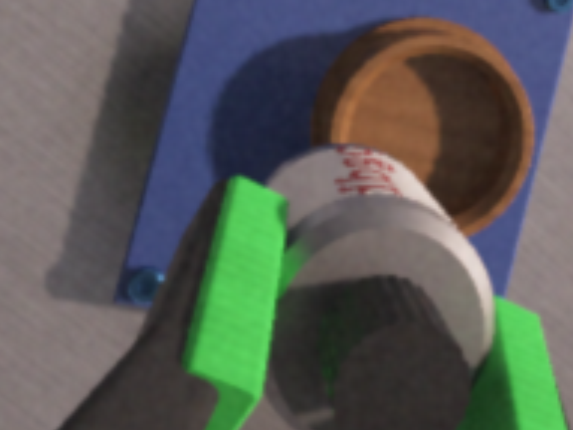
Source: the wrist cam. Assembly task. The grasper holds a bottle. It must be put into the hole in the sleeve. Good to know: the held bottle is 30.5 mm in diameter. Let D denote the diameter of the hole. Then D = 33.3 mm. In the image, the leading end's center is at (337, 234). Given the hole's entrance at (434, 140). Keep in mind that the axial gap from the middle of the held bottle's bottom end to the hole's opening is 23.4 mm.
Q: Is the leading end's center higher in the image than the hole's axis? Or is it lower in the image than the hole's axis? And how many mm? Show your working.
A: Leading end at (337, 234), hole at (434, 140)
Gap along the axis ≈ 23.4 mm
Pushed straight in, it lands at (319, 188)
Its miss has a component of 41.4 px down in the image
Scale that way ≈ 5.19 px/mm
Offset = 41.4 / 5.19 = 8.0 mm
Final answer: Lower, 8.0 mm
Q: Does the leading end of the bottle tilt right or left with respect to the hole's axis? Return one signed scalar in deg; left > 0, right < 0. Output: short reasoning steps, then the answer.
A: Leading end at (337, 234)
30 mm back along its center line: (374, 322)
If it were straight, that would be at (373, 322)
The difference has a component of 0.9 px right
At about 7.89 px/mm, that's 0.9 / 7.89 = 0.1 mm
Its back end leans asin(0.1 / 30) = 0° that way
Final answer: 0
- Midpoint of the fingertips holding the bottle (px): (365, 285)
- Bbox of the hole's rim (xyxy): [350, 55, 514, 225]
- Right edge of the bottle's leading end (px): (417, 228)
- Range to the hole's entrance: 16.3 cm
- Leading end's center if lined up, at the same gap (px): (471, 176)
